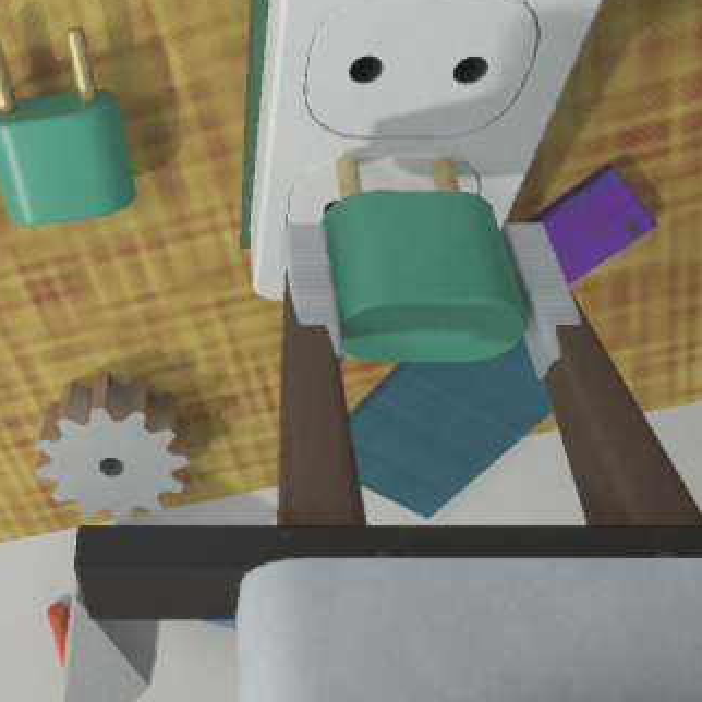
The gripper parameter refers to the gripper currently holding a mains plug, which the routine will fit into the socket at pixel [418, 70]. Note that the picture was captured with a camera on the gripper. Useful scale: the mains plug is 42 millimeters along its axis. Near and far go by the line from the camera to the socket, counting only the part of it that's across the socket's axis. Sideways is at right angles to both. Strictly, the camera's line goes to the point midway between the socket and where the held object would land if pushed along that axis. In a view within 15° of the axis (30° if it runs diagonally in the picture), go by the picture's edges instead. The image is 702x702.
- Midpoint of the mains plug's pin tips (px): (393, 162)
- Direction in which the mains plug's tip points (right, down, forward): [0.02, -0.76, 0.64]
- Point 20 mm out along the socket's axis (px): (439, 142)
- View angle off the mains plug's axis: 44°
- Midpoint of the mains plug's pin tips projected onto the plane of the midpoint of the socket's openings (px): (392, 158)
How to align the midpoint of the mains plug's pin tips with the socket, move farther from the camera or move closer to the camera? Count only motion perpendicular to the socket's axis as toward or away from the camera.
Closer
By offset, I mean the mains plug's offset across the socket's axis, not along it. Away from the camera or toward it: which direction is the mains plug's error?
Away from the camera.
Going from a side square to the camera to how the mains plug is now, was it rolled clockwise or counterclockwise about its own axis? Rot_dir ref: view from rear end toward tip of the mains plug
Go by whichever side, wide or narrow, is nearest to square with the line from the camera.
Clockwise
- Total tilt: 1°
